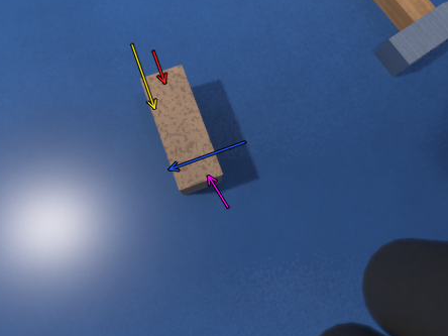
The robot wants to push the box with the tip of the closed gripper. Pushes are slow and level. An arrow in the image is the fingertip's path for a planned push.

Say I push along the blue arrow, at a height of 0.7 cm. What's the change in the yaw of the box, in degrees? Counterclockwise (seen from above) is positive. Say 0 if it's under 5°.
-49
